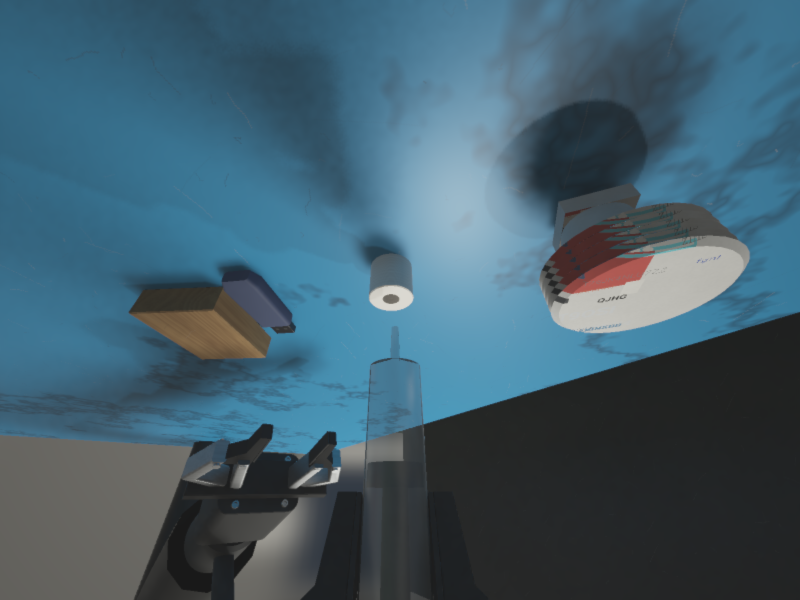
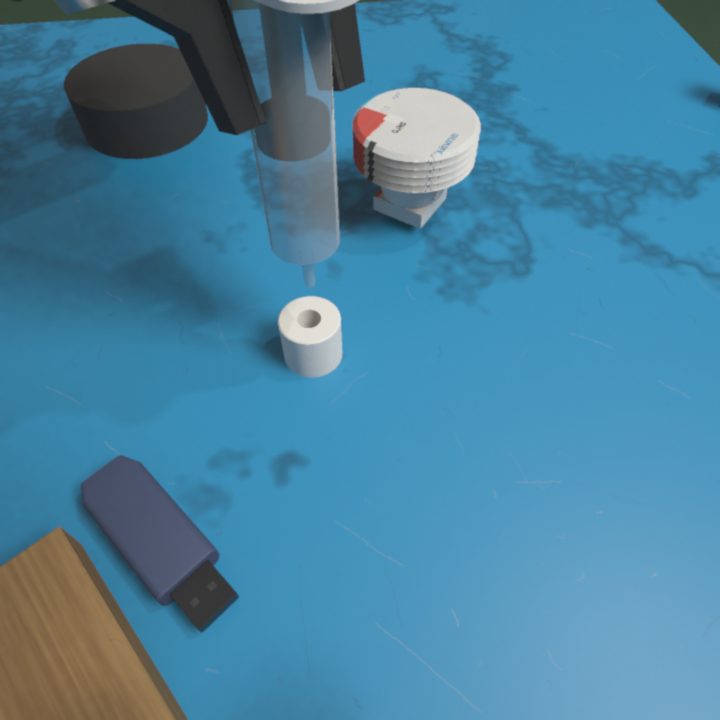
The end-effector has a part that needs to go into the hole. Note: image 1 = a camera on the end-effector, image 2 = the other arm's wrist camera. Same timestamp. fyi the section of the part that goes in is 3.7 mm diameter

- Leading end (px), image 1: (395, 327)
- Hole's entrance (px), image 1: (391, 299)
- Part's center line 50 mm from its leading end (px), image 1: (395, 472)
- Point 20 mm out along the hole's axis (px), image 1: (390, 340)
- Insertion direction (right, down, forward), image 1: [0.00, -0.81, 0.59]
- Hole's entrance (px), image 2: (309, 318)
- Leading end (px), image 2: (309, 283)
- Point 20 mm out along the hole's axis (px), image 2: (303, 273)
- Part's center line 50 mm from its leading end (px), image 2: (292, 129)
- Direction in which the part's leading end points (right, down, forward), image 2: [0.01, 0.59, 0.81]
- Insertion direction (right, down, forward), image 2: [0.01, 0.59, 0.81]
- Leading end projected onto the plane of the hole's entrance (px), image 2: (313, 315)
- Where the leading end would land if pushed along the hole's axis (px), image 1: (395, 298)
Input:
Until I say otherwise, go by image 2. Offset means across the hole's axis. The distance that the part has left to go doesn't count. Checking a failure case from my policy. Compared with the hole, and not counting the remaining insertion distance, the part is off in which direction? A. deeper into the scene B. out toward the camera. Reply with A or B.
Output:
A
